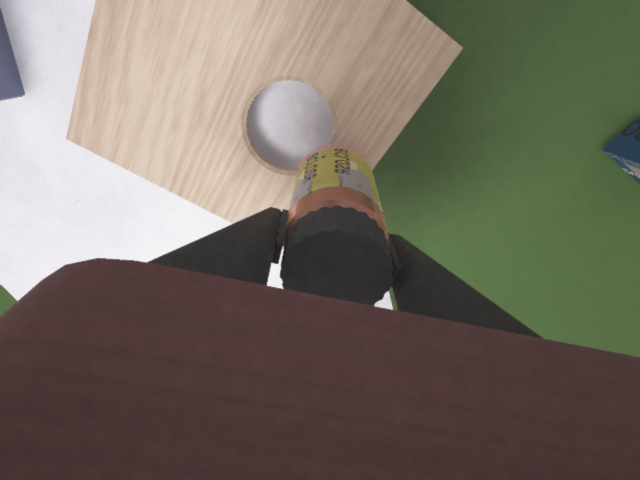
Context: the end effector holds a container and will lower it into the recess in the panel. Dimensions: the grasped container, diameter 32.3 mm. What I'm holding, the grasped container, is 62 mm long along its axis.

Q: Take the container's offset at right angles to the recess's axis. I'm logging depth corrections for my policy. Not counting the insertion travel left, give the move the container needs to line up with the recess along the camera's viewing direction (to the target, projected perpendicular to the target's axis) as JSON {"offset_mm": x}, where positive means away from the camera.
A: {"offset_mm": -18.0}

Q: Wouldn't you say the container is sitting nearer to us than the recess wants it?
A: No

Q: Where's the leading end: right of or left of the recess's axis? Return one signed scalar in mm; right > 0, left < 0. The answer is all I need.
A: +19.6

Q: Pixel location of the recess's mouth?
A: (289, 129)

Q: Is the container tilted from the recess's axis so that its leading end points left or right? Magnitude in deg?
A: 1.9 degrees right

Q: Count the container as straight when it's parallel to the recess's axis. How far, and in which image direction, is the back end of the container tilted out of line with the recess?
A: 1.9° to the left

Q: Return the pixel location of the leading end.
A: (334, 179)

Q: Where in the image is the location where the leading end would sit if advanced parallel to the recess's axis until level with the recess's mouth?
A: (333, 172)

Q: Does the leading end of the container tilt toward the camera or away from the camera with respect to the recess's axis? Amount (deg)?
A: 3.6 degrees toward

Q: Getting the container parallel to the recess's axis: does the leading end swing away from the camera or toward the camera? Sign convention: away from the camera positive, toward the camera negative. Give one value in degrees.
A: +3.6

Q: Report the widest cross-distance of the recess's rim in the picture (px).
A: 92

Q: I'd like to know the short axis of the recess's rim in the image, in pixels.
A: 87

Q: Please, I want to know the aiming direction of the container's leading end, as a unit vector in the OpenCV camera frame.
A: [0.05, -0.57, 0.82]

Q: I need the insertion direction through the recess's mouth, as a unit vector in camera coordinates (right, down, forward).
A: [0.01, -0.52, 0.86]

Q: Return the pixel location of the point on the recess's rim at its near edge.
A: (290, 80)

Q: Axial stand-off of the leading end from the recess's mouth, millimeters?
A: Unclear from nearly end-on: about 0 to 11 mm. A look from the side would help.
